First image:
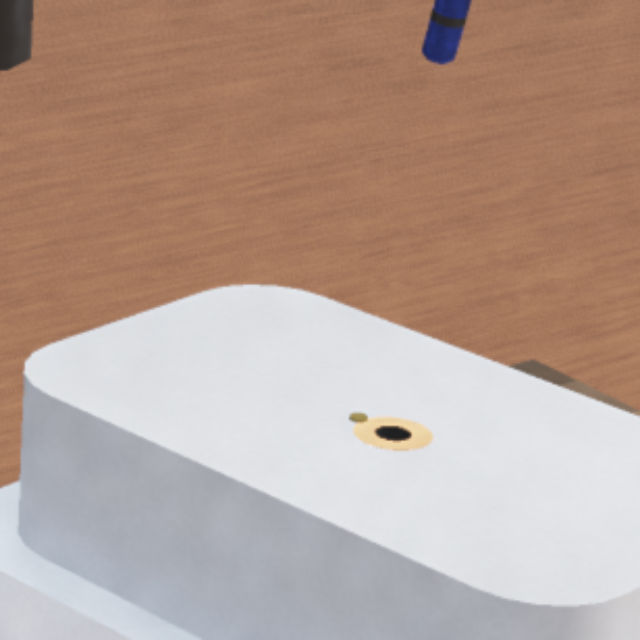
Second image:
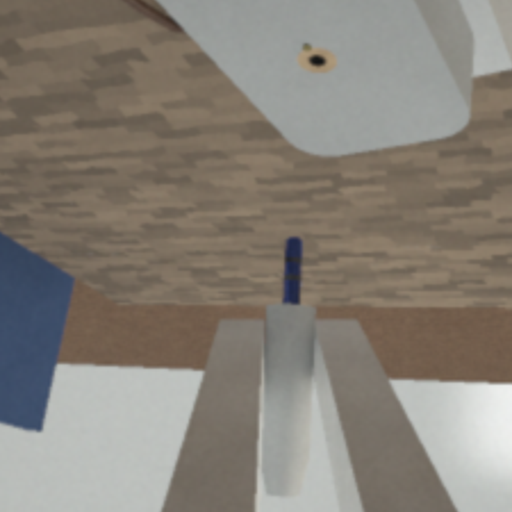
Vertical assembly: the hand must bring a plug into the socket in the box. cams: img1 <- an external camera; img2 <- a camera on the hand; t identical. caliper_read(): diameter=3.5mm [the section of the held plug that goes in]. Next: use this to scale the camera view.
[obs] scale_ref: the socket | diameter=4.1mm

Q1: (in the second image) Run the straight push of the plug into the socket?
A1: Not yet. Tilt the plug's back end 5° left and 10° to the near side, pivoting on its leading end. Then push it straight in.
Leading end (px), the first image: [437, 58]
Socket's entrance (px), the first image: [393, 433]
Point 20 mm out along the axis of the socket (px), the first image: [413, 260]
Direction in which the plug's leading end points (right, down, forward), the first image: [-0.16, 0.79, 0.59]
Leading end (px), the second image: [294, 238]
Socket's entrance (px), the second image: [317, 60]
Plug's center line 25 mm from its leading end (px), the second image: [288, 363]
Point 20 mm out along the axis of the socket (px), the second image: [306, 142]
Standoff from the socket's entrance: 41 mm
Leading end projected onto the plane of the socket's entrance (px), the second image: [317, 60]
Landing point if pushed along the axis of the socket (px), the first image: [393, 433]
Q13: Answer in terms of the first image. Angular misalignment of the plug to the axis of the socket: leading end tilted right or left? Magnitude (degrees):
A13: 8° left
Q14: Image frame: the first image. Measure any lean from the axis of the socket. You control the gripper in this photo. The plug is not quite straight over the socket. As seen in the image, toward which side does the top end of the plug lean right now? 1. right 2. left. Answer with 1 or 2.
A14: 1
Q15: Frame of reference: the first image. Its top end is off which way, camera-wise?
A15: Toward the camera.
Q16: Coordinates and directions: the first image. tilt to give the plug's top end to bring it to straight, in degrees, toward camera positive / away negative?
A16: -8°
